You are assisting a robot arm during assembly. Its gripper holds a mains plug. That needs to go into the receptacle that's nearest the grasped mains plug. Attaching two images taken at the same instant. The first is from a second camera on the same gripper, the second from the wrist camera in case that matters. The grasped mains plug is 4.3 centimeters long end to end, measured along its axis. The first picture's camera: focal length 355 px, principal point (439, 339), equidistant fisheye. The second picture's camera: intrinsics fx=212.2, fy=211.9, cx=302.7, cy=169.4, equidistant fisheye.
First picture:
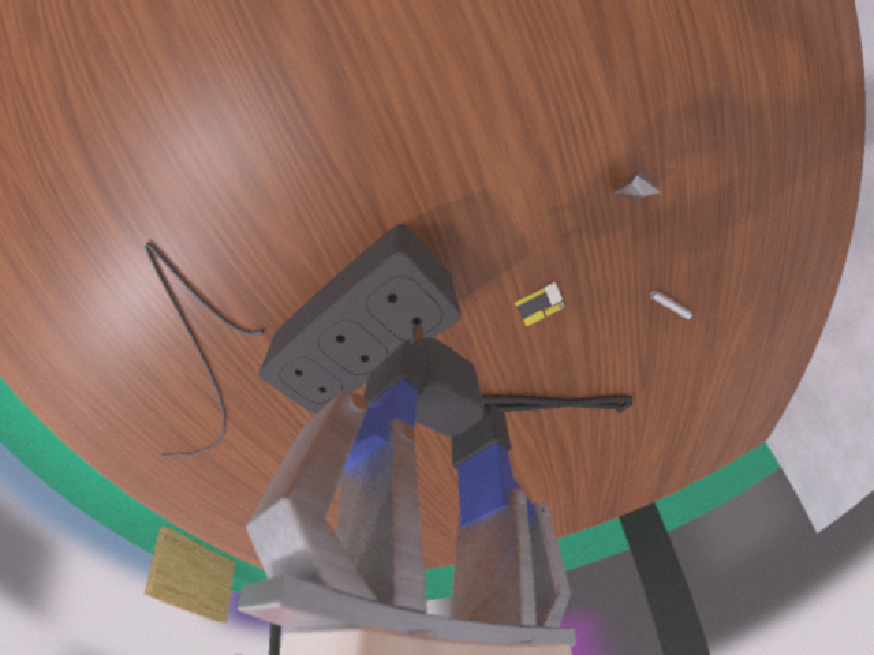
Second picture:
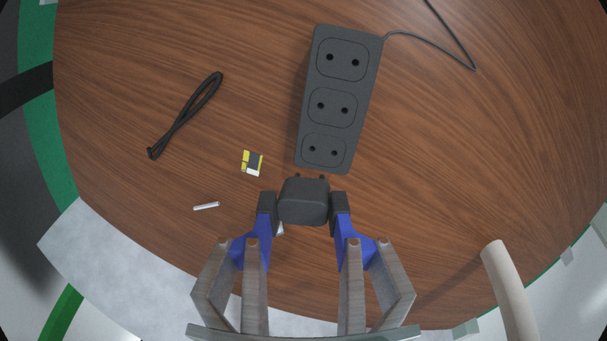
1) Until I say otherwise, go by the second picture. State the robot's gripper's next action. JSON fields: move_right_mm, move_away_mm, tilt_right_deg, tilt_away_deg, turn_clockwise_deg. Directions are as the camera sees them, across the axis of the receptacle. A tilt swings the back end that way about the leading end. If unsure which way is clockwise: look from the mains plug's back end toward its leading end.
{"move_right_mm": 8.0, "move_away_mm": -9.4, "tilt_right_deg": 1, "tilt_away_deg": 0, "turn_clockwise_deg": 9}

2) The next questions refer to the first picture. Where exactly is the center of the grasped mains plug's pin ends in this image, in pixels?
(433, 339)

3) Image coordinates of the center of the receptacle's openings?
(405, 310)

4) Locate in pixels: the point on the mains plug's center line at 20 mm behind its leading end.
(437, 369)

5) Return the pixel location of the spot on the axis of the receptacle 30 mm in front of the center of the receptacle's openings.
(406, 347)

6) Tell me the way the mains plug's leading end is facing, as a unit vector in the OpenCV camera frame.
[-0.10, -0.62, 0.78]

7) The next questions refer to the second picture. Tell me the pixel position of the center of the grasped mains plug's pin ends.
(309, 175)

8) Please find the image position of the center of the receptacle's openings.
(323, 151)

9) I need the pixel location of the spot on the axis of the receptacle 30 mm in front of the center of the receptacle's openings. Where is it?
(321, 170)

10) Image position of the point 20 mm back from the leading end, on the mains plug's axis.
(306, 191)

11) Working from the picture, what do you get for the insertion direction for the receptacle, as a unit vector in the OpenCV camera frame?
[0.13, -0.54, 0.83]

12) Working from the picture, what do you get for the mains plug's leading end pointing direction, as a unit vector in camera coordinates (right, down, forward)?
[0.14, -0.54, 0.83]

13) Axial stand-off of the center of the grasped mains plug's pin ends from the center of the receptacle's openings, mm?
25.0 mm

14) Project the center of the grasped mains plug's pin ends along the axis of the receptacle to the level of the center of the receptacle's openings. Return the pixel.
(312, 159)

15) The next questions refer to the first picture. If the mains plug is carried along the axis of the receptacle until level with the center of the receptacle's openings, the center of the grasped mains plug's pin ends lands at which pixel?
(429, 308)
